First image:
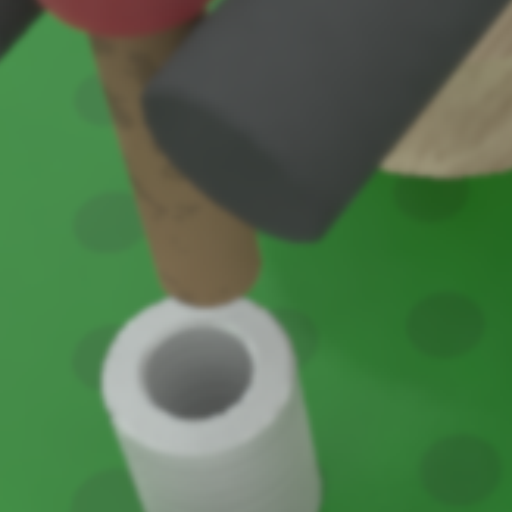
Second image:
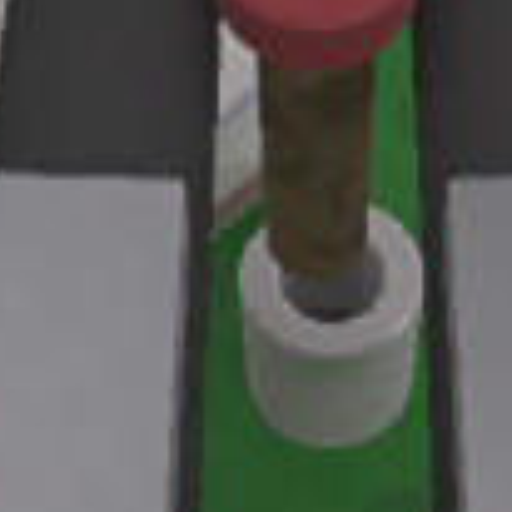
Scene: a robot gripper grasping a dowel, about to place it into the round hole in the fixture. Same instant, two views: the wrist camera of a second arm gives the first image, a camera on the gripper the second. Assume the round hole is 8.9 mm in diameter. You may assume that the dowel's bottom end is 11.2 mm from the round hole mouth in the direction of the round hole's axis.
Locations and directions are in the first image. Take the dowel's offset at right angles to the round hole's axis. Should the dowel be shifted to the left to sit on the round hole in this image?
Yes
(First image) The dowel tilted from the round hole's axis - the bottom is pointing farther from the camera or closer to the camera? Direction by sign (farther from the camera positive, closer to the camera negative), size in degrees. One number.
0.0
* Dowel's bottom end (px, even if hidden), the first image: [211, 273]
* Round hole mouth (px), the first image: [198, 369]
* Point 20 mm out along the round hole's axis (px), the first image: [156, 222]
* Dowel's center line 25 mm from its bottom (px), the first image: [156, 56]
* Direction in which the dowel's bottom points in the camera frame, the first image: [0.02, 0.52, 0.86]
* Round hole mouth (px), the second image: [331, 274]
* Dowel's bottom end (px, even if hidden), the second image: [316, 241]
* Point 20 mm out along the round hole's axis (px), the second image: [333, 155]
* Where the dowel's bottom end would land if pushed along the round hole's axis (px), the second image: [316, 303]
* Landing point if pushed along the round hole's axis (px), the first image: [231, 352]
